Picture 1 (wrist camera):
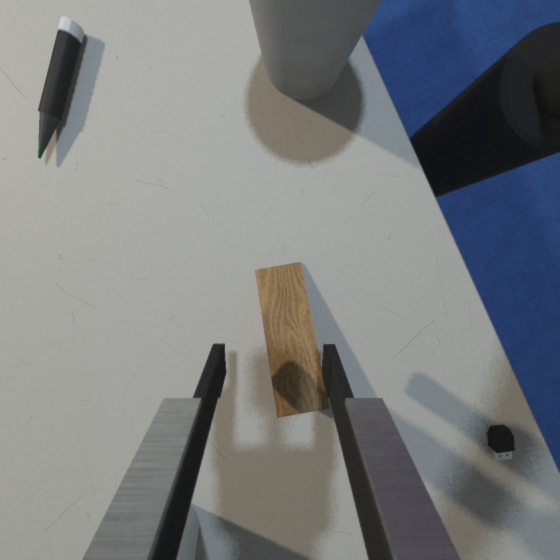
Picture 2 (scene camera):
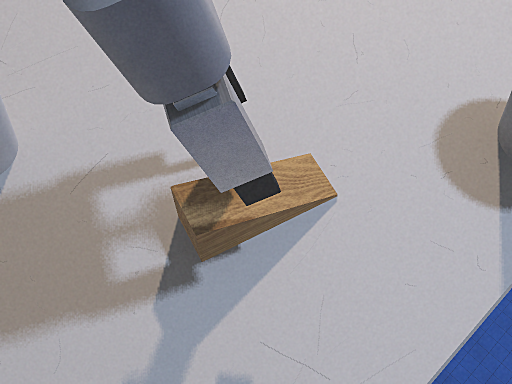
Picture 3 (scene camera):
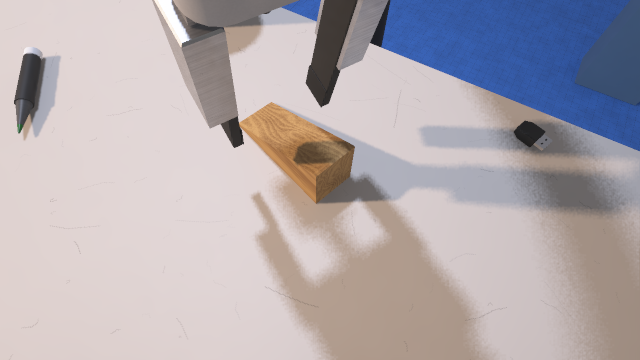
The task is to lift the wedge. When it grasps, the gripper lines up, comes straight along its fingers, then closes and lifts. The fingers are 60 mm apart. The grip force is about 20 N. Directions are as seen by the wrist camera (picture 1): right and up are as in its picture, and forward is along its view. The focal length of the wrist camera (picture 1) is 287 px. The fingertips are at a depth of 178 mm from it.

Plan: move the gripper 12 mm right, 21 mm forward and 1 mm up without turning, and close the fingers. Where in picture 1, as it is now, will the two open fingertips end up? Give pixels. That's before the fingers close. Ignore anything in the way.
(248, 348) and (335, 348)

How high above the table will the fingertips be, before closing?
41 mm

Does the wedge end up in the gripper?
No
